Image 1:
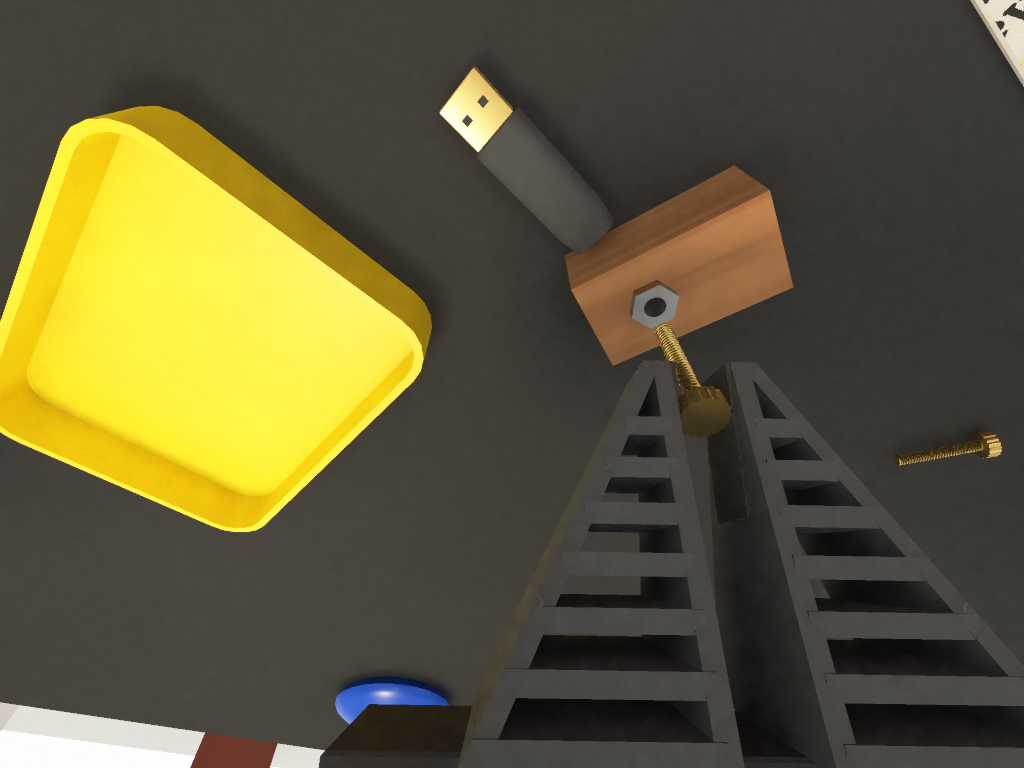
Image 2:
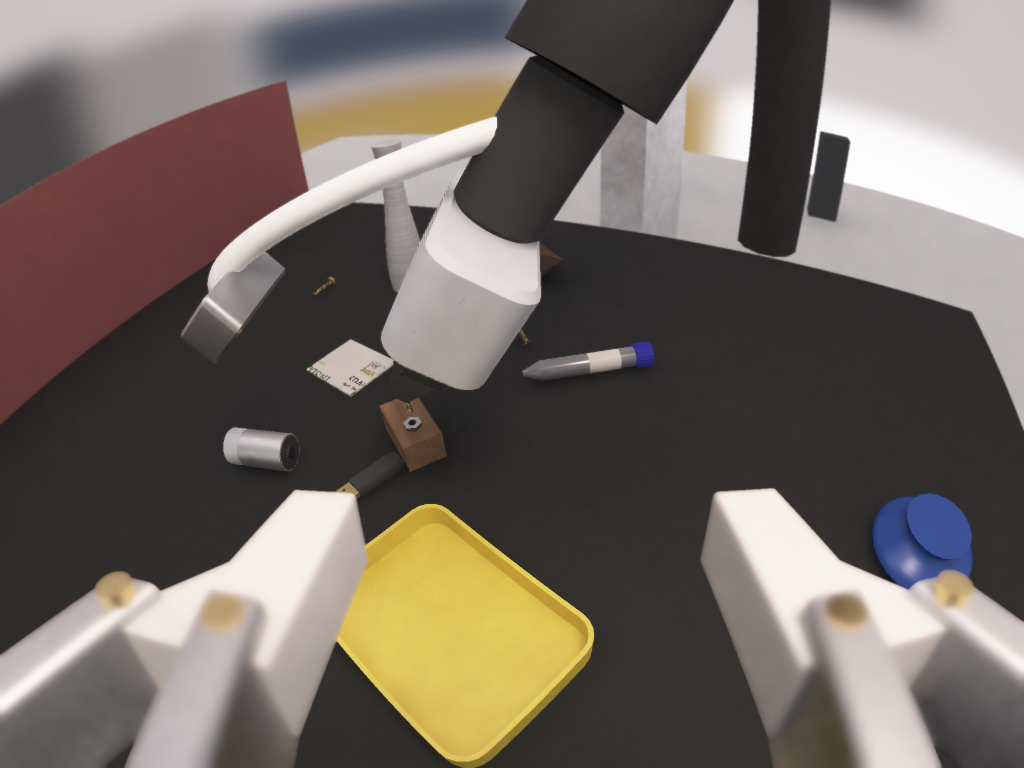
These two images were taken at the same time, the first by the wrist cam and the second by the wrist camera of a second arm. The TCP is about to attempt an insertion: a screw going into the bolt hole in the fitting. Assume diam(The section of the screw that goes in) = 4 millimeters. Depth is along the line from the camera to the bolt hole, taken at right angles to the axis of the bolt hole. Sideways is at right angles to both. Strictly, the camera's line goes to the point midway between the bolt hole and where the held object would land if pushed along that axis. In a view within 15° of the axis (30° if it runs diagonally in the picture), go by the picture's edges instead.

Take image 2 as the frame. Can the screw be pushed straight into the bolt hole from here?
Yes. It's lined up and straight, so slide it straight in.
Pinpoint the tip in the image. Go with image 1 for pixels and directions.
(663, 330)
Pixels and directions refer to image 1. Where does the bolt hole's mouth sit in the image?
(655, 307)
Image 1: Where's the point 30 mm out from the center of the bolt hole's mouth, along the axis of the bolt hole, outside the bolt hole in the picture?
(690, 381)
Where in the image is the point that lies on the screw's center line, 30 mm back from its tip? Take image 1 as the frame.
(703, 416)
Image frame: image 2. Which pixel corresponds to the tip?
(410, 411)
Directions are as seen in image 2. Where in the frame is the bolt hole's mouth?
(412, 422)
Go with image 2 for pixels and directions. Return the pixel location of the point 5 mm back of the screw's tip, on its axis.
(408, 405)
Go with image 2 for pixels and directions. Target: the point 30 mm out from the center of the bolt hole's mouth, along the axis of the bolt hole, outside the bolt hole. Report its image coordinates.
(403, 386)
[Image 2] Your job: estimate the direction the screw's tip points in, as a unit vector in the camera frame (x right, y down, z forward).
[0.06, 0.77, 0.63]
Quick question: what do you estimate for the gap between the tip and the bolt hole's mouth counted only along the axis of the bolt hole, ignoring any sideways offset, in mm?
10.1 mm
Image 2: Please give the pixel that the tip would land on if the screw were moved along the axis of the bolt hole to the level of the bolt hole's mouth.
(413, 422)
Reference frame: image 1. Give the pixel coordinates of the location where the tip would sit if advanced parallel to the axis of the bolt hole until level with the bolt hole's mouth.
(653, 309)
